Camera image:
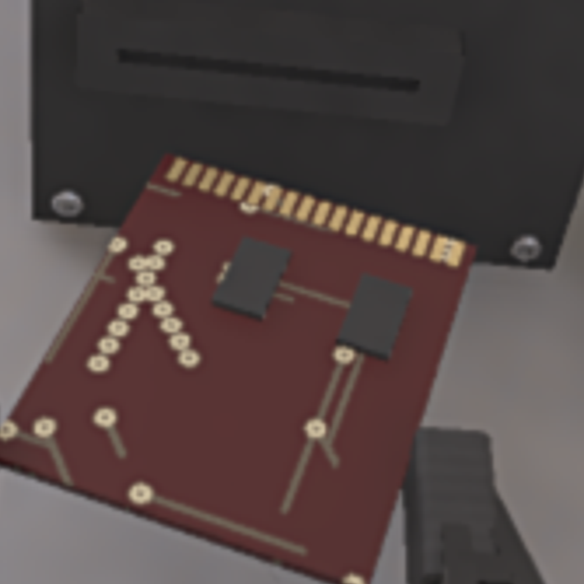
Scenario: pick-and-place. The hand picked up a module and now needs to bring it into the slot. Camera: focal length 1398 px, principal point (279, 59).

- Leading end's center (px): (317, 202)
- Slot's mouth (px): (268, 71)
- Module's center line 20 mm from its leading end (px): (261, 326)
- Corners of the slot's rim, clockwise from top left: (116, 48), (419, 80), (416, 92), (115, 62)
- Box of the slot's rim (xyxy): [115, 48, 419, 92]
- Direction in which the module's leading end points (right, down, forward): [0.32, -0.58, 0.75]
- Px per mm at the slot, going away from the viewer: 6.0
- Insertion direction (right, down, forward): [0.03, -0.63, 0.78]
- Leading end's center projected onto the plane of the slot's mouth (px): (318, 88)
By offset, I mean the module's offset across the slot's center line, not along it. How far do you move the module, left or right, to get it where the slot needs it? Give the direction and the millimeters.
7 mm left
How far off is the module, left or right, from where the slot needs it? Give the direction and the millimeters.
7 mm right
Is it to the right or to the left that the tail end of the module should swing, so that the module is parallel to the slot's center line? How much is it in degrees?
17 degrees right
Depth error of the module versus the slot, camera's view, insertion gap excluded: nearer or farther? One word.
farther
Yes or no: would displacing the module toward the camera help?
Yes
